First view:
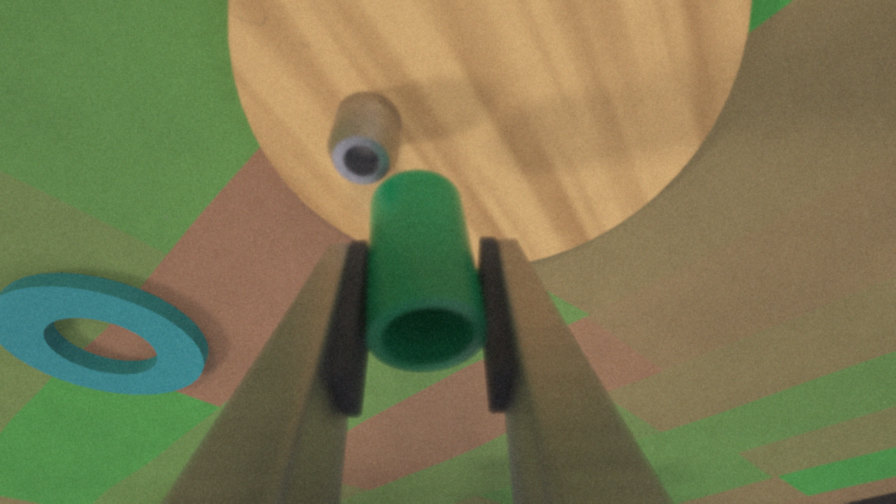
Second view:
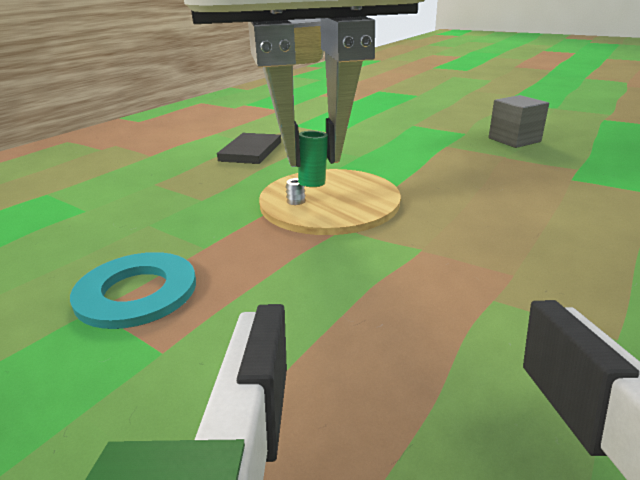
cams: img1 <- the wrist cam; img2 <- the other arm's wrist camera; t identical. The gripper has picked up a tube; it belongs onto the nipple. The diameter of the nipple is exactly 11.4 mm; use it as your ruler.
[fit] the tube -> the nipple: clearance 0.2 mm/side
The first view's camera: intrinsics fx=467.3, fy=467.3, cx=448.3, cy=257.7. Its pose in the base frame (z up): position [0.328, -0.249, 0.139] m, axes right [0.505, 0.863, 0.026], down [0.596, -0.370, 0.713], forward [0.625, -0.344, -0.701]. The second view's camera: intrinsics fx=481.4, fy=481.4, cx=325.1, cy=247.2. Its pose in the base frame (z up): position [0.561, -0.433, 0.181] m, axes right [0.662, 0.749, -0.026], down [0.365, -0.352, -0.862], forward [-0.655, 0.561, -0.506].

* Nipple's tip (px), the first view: (361, 161)
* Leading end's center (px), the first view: (416, 207)
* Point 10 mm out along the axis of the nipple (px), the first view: (354, 201)
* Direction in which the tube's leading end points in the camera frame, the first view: [-0.10, -0.69, 0.72]
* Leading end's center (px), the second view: (311, 182)
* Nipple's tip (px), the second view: (295, 181)
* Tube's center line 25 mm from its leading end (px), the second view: (313, 137)
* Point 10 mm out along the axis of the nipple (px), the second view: (293, 164)
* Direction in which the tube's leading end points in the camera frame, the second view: [-0.05, 0.88, 0.47]
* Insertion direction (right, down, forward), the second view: [0.03, 0.86, 0.51]
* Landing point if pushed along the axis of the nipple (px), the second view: (311, 185)
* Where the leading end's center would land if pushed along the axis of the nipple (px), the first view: (416, 201)
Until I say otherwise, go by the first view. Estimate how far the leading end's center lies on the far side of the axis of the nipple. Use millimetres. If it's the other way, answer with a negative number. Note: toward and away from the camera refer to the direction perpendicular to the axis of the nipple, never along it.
7
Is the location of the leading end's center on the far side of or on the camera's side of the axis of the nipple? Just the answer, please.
Far side
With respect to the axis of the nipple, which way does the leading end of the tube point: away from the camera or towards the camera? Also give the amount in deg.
Away, 2.5 deg
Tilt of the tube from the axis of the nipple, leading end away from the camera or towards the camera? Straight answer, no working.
Away
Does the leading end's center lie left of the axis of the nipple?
No
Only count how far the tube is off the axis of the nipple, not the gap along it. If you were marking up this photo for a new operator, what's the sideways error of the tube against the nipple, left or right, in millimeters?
Right, 10 mm
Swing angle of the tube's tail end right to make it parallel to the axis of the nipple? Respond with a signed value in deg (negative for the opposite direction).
-4.1
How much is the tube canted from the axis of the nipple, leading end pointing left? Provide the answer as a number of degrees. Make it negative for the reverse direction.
4.1
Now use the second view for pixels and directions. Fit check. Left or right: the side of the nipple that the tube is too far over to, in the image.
Right
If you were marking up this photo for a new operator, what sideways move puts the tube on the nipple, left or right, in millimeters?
Left, 9 mm
